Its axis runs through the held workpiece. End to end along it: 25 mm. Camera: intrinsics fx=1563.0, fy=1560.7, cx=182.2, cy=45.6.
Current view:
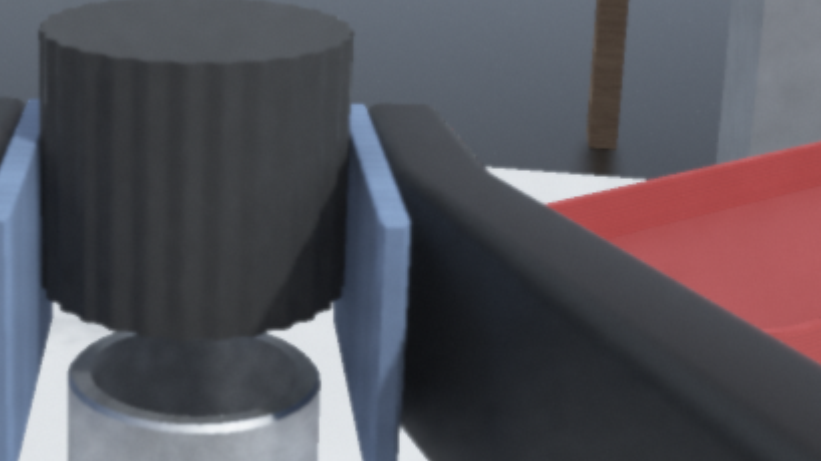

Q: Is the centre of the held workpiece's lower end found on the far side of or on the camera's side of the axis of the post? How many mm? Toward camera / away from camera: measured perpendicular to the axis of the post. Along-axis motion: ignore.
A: 8.2 mm to the far side
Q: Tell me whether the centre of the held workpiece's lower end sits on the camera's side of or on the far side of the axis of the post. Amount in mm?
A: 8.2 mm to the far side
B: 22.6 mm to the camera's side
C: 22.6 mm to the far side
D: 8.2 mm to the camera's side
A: A
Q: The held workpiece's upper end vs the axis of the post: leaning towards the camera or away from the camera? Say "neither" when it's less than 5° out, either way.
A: neither
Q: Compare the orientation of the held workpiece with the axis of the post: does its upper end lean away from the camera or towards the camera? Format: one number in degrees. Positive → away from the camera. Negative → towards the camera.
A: 0
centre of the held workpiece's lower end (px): (192, 279)
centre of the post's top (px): (194, 369)
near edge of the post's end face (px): (193, 425)
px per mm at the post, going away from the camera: 4.6
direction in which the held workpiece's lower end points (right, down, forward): [-0.01, 0.97, 0.23]
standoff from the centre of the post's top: 5.6 mm
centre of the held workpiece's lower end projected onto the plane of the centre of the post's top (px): (191, 333)
